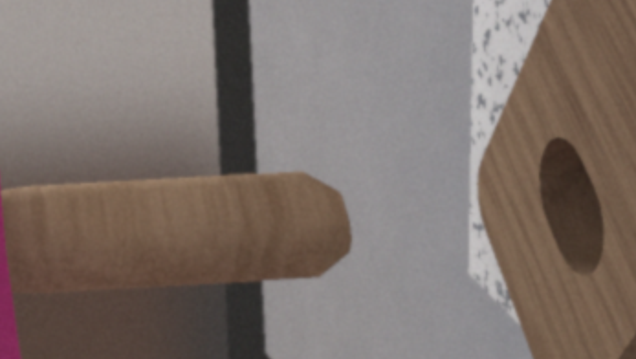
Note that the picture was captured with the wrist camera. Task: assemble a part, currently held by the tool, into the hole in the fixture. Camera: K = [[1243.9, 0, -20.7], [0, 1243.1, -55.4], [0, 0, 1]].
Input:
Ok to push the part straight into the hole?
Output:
Yes. It's lined up and straight, so guide it straight in.
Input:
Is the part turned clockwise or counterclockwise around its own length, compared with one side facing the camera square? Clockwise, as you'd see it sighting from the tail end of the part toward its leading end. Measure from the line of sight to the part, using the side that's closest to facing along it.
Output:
Counterclockwise
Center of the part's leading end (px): x=342, y=221
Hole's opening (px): x=569, y=205
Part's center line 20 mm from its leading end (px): x=180, y=231
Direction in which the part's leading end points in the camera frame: [1.00, -0.05, 0.01]
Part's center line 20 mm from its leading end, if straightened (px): x=180, y=229
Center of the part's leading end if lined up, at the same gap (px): x=341, y=215
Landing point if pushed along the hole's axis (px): x=570, y=211
